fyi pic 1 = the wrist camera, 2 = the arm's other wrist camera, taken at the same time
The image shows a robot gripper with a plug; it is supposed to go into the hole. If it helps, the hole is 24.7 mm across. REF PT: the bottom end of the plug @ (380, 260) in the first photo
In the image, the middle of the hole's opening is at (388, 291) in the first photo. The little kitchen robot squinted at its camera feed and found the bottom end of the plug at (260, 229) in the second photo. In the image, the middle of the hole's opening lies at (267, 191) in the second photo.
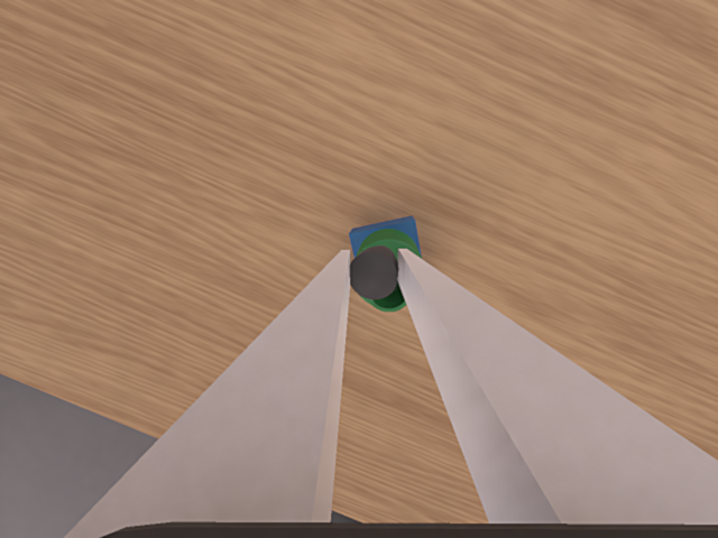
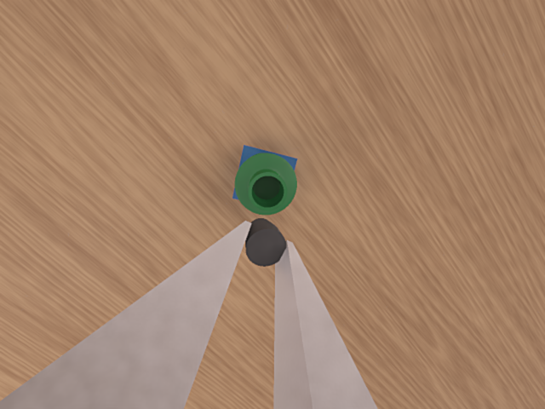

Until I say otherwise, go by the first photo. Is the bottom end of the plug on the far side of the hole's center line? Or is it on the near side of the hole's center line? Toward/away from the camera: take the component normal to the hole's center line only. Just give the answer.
near side
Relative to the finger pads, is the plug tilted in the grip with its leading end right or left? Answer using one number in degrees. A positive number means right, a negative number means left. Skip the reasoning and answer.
13
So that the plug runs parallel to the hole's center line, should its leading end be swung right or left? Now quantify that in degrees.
left, 8°
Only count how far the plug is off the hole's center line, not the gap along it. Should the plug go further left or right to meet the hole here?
right
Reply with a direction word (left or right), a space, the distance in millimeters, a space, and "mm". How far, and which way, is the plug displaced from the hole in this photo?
left 5 mm
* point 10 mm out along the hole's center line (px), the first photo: (389, 298)
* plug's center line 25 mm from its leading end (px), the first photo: (372, 274)
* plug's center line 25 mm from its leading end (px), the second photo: (265, 246)
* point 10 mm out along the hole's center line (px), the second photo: (268, 194)
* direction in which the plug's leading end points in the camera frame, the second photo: [-0.18, -0.28, 0.94]
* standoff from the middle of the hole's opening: 13 mm
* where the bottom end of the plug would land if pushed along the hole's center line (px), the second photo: (260, 223)
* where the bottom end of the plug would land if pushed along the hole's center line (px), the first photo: (380, 254)
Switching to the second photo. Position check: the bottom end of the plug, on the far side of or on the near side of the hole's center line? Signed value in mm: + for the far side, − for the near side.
24
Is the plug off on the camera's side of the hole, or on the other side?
the other side
